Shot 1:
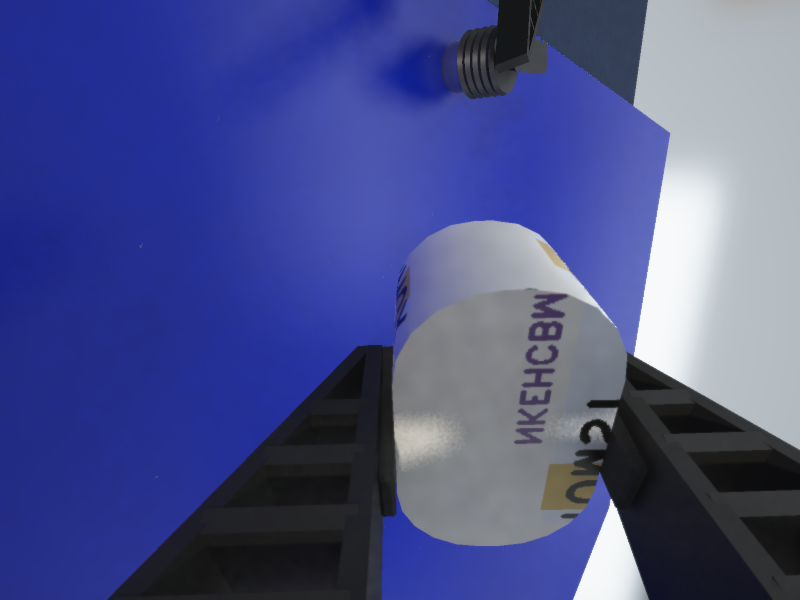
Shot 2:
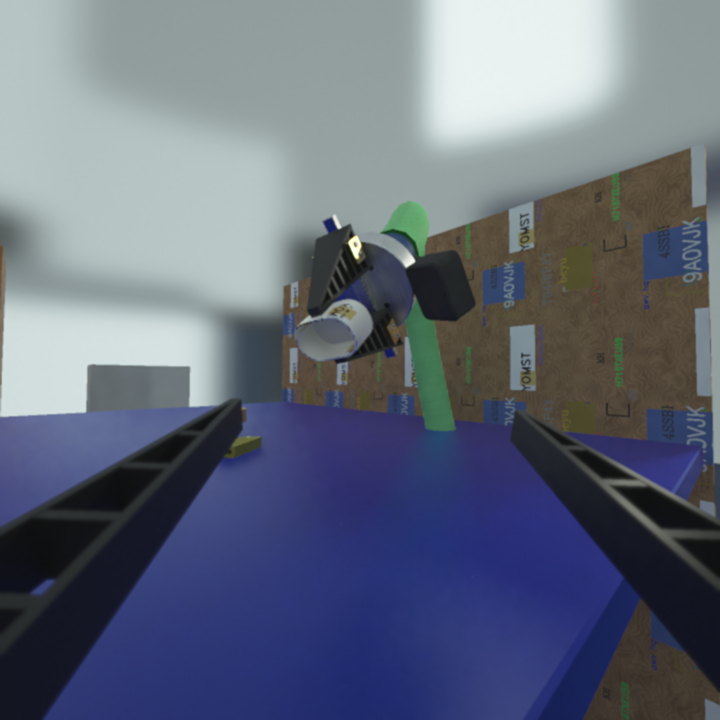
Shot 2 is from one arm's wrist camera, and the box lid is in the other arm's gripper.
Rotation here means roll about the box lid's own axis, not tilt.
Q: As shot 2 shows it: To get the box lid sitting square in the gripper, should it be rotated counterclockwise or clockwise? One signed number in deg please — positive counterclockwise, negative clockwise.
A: 0
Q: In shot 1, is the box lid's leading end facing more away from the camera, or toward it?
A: Away
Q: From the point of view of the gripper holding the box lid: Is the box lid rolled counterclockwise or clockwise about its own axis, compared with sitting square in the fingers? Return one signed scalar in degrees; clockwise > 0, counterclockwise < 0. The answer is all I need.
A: 0
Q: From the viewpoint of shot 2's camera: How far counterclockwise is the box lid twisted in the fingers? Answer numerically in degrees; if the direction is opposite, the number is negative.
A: 0
